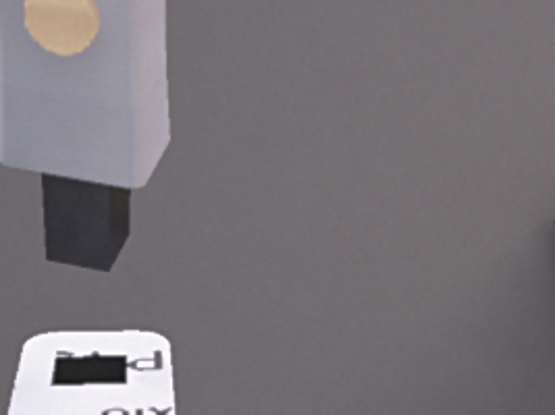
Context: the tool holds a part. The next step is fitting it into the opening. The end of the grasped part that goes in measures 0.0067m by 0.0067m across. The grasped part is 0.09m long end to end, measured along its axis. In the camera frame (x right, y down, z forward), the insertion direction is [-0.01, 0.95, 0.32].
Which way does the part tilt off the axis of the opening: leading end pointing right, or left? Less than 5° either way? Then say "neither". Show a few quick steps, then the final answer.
Leading end at (88, 248)
20 mm back along its center line: (84, 71)
If it were straight, that would be at (83, 49)
The difference has a component of 0.1 px right
At about 10.81 px/mm, that's 0.1 / 10.81 = 0.0 mm
Its tail end leans asin(0.0 / 20) = 0° that way
=> neither

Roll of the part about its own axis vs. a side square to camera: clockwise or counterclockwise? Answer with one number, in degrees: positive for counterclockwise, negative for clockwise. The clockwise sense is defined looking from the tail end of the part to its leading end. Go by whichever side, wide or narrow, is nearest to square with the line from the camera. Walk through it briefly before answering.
Across its leading end, its midline runs from (57, 242) to (120, 254)
Square to the camera, that would run from (55, 249) to (121, 247)
So it's rolled about 20° clockwise
=> -20

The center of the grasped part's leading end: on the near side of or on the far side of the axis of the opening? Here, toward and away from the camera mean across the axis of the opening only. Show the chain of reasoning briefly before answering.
Leading end at (88, 248), opening at (90, 369)
Gap along the axis ≈ 12.1 mm
Pushed straight in, it lands at (91, 358)
Its miss has a component of 11.5 px to the far side
Scale that way ≈ 3.84 px/mm
Offset = 11.5 / 3.84 = 3.0 mm
=> Far side

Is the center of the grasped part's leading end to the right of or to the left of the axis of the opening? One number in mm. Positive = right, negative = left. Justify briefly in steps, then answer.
Leading end at (88, 248), opening at (90, 369)
Gap along the axis ≈ 12.1 mm
Pushed straight in, it lands at (91, 358)
Its miss has a component of 1.7 px right
Scale that way ≈ 9.73 px/mm
Offset = 1.7 / 9.73 = 0.2 mm
=> 0.2

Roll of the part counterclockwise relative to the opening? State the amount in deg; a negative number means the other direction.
-17

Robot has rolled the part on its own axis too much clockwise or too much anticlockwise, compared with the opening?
clockwise

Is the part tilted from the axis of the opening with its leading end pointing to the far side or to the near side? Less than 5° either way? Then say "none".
Far side

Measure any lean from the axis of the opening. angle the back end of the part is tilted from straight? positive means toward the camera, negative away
+19°

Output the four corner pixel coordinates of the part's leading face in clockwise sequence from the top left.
(68, 224), (130, 236), (109, 273), (45, 261)

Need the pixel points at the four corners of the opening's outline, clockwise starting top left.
(55, 355), (127, 354), (127, 384), (50, 386)

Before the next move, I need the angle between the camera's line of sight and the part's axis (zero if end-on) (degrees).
53

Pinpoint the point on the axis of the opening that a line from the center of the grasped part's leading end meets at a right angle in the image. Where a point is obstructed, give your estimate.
(87, 257)
